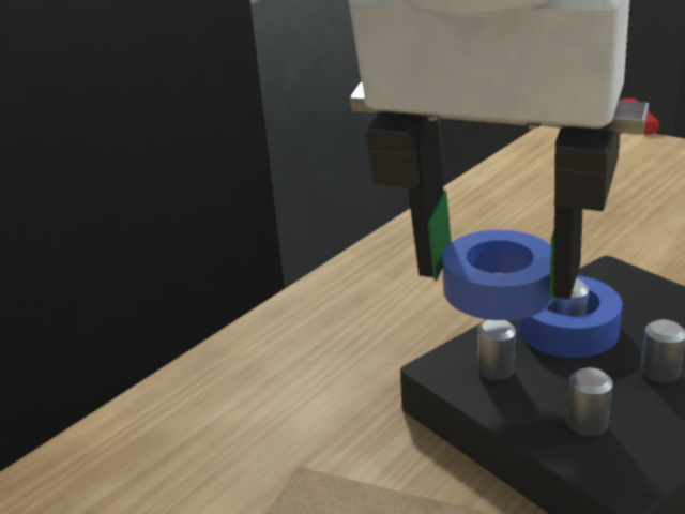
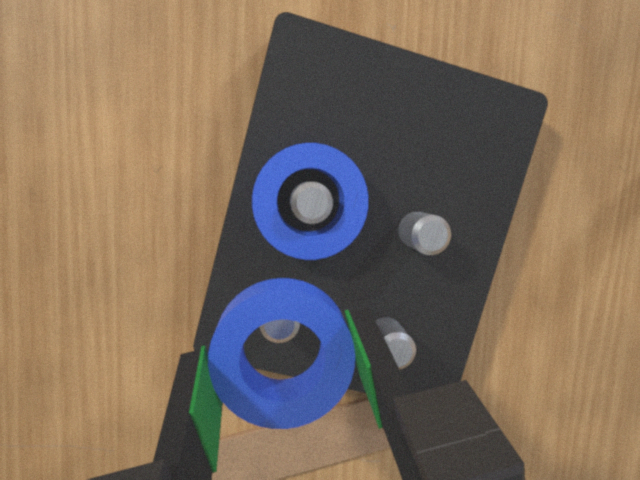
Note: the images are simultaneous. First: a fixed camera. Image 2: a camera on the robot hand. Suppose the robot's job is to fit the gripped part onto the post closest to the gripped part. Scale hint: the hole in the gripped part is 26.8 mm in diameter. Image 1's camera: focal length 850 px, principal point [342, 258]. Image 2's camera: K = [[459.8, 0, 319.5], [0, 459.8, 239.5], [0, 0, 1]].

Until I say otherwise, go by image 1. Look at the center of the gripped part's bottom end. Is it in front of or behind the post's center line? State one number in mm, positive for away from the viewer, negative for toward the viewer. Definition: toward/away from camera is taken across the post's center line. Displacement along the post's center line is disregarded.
-1

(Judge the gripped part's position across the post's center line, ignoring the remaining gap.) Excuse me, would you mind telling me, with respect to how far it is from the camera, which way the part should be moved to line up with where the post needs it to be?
Farther from the camera

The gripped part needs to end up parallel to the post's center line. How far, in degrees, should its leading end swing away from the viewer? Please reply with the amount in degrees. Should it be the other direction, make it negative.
-1

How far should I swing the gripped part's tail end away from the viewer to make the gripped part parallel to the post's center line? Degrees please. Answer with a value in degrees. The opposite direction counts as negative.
1

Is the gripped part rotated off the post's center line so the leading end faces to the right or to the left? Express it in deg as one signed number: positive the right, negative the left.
0
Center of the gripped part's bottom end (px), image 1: [499, 289]
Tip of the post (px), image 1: [496, 326]
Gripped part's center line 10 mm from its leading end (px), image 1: [499, 268]
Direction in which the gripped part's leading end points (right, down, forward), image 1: [0.07, 0.87, 0.49]
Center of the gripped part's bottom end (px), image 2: [282, 342]
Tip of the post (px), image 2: [279, 324]
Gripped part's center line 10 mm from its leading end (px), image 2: [282, 353]
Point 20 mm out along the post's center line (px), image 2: [279, 343]
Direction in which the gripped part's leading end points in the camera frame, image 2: [-0.09, -0.14, 0.99]
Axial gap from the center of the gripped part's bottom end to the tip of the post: 18 mm
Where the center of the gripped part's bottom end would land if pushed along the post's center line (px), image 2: [282, 326]
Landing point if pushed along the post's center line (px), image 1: [498, 327]
